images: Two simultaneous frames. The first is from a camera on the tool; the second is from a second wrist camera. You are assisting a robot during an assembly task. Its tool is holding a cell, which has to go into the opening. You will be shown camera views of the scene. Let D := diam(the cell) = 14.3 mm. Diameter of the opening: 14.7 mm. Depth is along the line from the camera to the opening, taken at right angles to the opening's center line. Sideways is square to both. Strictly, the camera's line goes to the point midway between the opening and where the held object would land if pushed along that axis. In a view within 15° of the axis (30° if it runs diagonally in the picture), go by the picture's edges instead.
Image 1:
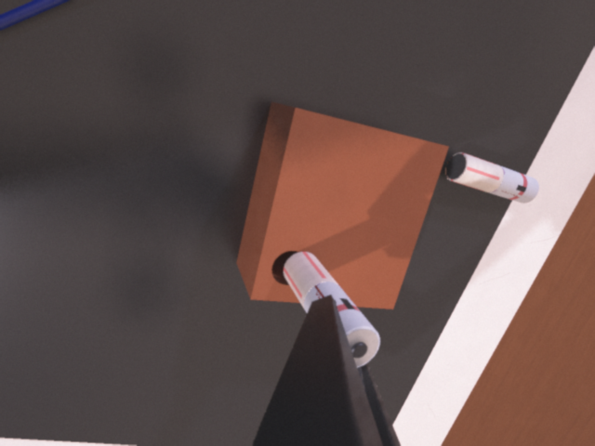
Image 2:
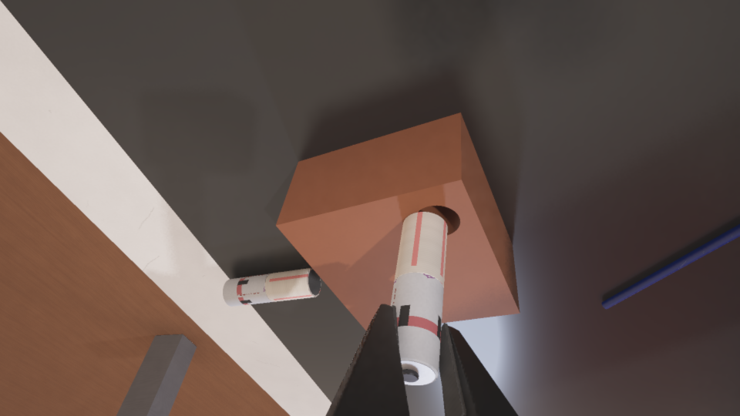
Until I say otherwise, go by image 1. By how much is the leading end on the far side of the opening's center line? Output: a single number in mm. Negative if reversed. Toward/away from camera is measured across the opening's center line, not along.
2
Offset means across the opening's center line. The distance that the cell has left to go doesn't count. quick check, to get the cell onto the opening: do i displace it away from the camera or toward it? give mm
toward the camera, 2 mm
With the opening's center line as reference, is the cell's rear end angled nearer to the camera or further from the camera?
further
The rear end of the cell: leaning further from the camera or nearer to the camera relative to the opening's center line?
further
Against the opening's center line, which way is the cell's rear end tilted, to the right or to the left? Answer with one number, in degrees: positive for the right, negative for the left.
0
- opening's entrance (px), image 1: (290, 268)
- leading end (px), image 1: (300, 268)
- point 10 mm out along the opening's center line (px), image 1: (297, 279)
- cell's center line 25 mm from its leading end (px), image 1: (324, 301)
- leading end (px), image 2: (425, 226)
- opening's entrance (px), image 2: (436, 221)
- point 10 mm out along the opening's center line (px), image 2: (436, 245)
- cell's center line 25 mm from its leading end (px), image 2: (418, 290)
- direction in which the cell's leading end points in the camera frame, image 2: [0.16, -0.70, 0.69]
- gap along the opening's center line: 0 mm
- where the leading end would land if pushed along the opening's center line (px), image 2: (425, 225)
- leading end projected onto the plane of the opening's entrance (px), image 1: (300, 267)
